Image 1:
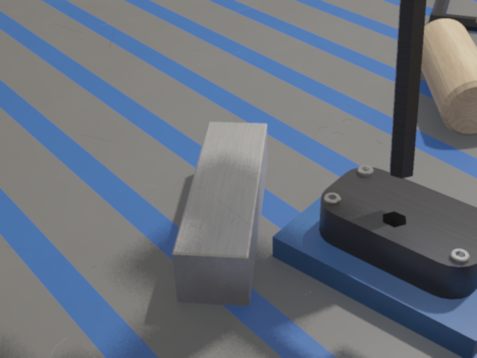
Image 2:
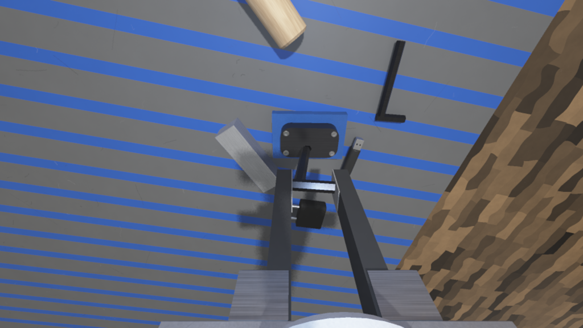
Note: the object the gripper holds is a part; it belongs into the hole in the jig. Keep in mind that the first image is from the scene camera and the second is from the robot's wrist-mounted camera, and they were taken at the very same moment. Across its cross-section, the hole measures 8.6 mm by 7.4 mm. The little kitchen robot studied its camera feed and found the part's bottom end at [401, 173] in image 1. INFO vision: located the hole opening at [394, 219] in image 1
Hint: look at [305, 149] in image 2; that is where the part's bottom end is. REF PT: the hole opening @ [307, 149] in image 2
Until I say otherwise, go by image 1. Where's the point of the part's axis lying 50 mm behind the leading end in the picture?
[411, 17]
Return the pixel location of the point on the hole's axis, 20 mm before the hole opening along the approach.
[401, 168]
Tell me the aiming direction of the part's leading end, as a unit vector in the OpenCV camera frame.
[0.04, 0.90, 0.43]
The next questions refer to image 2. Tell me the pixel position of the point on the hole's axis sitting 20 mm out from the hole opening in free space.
[308, 158]
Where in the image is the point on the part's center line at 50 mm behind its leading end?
[301, 172]
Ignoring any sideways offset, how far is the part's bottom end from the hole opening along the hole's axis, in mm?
14 mm
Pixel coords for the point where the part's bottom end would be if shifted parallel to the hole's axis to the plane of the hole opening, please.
[305, 143]
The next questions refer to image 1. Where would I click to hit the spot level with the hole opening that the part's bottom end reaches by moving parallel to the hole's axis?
[396, 207]
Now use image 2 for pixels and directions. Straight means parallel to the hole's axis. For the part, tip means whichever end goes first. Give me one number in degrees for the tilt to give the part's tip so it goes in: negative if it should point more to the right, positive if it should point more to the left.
+6°
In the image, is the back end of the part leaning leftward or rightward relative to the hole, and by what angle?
Leftward, 6°
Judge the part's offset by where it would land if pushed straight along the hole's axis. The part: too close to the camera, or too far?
Too close
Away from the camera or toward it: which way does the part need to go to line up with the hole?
away
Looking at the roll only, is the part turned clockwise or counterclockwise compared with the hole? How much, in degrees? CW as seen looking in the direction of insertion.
counterclockwise, 1 degree
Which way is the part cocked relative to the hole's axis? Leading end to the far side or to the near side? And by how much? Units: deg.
far side, 8 degrees
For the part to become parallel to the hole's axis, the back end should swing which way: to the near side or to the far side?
far side
